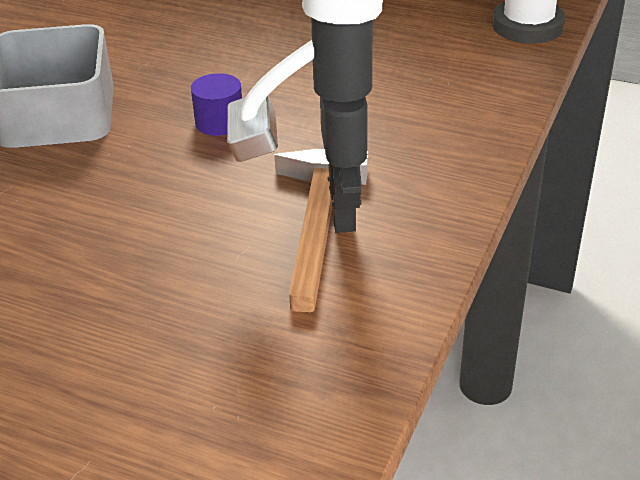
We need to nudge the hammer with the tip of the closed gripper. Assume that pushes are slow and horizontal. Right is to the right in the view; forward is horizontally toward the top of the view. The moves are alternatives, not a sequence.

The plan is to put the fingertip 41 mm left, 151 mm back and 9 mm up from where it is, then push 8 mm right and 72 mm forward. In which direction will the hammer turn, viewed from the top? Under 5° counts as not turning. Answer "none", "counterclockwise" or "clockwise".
none

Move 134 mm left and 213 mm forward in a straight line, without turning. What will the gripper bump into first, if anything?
The hammer

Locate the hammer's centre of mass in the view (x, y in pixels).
[328, 173]

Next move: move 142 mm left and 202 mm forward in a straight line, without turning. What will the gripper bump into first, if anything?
The hammer
